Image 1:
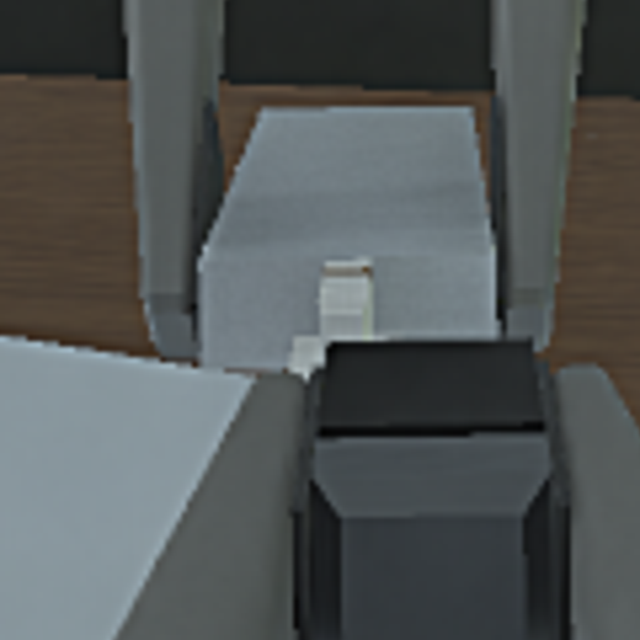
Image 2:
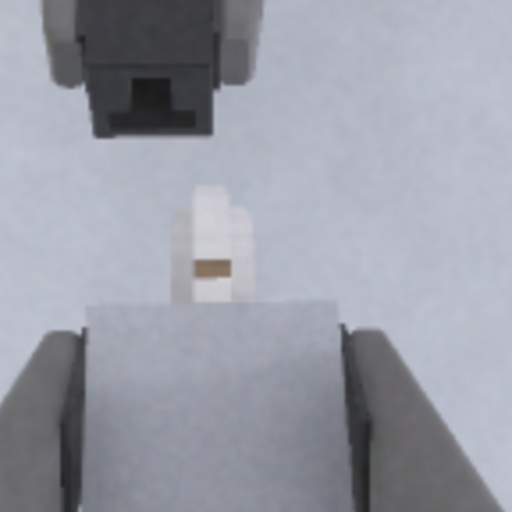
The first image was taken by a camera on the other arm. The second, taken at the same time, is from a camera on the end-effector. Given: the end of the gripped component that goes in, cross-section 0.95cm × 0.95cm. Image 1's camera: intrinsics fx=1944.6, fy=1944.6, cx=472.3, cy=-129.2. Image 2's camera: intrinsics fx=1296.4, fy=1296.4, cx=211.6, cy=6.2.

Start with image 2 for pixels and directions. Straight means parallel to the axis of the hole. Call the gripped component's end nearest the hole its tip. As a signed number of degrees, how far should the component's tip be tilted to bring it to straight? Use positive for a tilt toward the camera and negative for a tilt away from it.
-5°

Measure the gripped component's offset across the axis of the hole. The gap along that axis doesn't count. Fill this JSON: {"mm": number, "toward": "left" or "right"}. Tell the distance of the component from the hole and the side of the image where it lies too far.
{"mm": 7.1, "toward": "right"}

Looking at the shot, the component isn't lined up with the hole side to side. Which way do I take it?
Left

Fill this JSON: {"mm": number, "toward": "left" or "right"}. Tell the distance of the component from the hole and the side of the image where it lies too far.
{"mm": 7.1, "toward": "right"}
